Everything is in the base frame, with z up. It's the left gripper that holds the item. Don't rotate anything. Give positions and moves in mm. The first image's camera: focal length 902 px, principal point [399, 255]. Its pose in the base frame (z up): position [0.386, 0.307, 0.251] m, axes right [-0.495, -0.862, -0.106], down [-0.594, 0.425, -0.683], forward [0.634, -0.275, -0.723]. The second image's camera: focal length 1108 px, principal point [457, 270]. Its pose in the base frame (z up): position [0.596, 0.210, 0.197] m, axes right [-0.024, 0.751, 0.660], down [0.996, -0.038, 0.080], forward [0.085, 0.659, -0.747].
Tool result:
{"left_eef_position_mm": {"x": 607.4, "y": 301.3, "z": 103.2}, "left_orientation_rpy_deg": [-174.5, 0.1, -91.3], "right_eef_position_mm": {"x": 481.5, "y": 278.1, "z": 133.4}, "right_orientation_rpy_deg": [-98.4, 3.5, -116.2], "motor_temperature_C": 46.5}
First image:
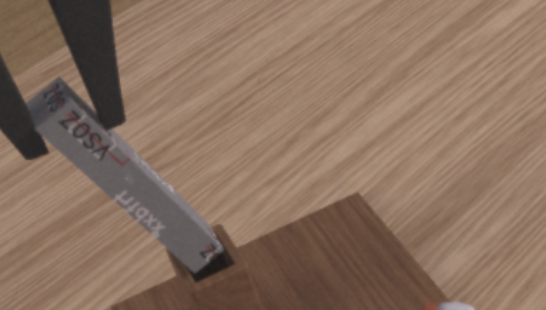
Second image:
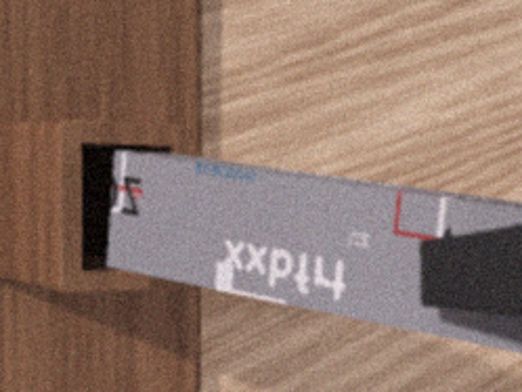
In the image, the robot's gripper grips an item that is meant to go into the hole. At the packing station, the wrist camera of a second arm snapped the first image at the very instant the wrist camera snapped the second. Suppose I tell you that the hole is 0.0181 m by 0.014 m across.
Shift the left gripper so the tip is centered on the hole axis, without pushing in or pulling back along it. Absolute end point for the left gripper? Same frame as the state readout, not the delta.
{"x": 607.4, "y": 301.2, "z": 103.2}
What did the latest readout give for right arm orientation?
[-98.4, 3.5, -116.2]
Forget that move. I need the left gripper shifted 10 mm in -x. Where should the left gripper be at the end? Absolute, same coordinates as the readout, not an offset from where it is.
{"x": 597.4, "y": 301.3, "z": 103.2}
